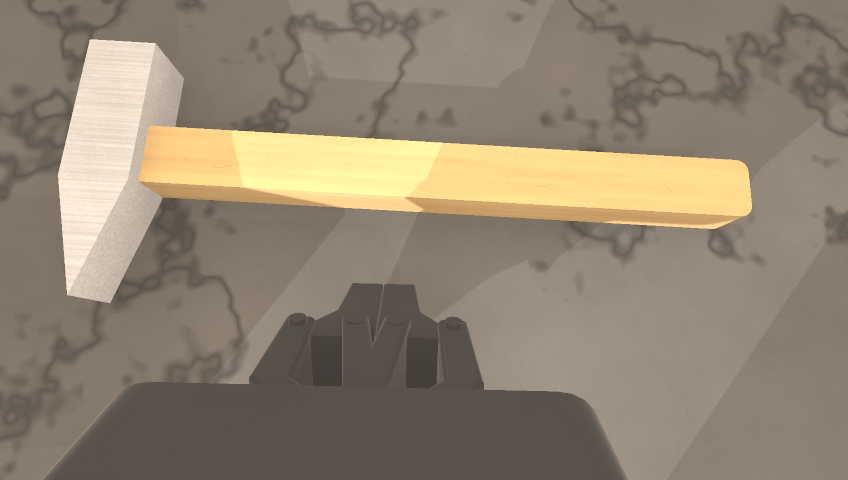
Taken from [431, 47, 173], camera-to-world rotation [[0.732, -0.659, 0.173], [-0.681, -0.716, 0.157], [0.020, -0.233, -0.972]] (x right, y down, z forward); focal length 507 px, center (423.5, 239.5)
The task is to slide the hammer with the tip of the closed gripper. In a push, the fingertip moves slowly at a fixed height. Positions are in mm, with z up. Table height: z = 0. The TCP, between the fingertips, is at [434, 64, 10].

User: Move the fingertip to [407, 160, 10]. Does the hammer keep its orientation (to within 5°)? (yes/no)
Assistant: yes

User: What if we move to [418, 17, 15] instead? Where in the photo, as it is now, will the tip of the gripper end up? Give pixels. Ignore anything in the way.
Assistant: [451, 469]

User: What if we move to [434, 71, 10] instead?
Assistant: [369, 298]

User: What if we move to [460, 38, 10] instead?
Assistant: [499, 316]

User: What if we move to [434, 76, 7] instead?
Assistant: [359, 288]
